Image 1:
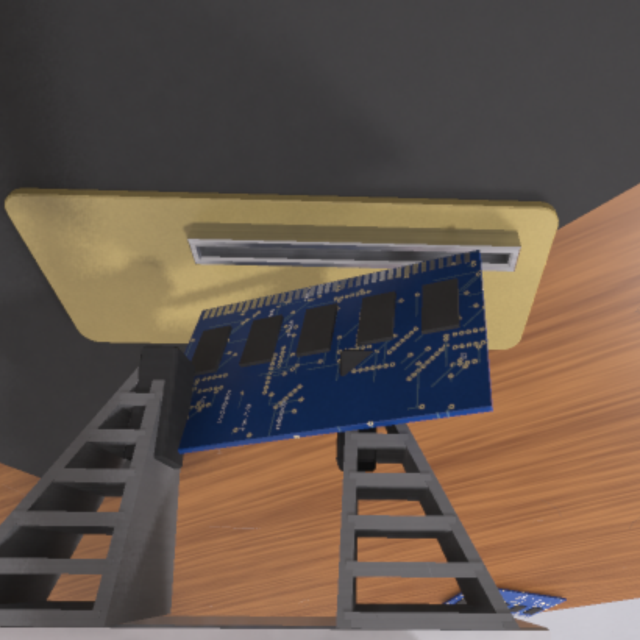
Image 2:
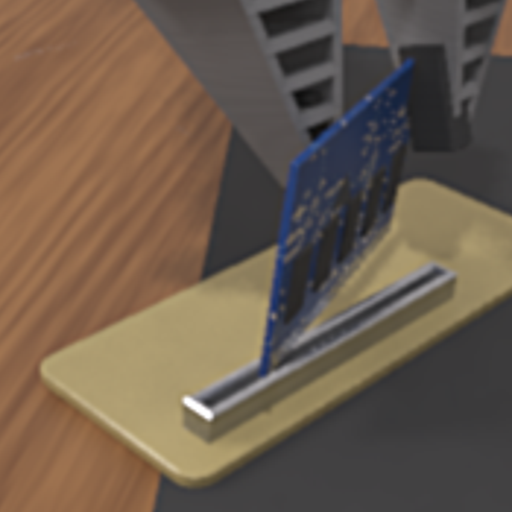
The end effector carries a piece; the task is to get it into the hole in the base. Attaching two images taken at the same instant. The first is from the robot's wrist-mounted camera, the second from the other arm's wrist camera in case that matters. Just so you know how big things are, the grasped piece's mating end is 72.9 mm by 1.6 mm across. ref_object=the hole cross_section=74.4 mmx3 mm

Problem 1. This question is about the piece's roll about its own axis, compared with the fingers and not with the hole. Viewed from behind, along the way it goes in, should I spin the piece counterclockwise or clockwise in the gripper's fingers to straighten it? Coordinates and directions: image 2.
clockwise
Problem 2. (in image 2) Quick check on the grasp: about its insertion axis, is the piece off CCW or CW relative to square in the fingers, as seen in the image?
CCW
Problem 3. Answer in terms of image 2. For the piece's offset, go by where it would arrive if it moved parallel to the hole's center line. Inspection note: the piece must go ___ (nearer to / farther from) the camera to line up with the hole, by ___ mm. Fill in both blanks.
Nearer to, 8.2 mm
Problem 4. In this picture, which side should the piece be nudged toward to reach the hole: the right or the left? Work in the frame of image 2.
It should be nudged toward the right.
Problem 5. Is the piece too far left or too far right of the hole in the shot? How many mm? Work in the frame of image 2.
Left, 1.0 mm
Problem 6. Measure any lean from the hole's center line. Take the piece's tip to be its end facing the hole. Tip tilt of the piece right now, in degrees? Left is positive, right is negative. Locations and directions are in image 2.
+4°
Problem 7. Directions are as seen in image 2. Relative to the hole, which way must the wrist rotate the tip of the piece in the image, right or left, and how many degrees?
Right, 4 degrees
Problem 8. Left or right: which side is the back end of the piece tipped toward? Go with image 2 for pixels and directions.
Right
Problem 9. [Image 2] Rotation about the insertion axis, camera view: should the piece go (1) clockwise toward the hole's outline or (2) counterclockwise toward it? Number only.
1
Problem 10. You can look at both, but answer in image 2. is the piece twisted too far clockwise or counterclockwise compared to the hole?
counterclockwise
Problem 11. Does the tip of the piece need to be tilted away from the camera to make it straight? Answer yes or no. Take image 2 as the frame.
yes
